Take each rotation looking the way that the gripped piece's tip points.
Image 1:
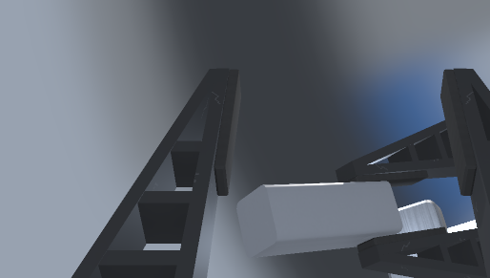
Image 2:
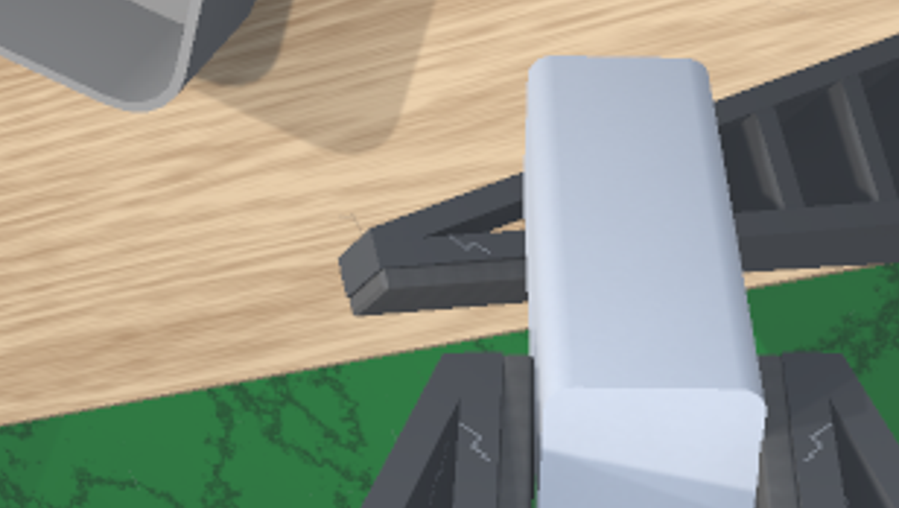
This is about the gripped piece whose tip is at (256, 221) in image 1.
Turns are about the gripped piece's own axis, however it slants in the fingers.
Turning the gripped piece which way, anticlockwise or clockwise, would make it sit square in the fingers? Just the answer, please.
Anticlockwise
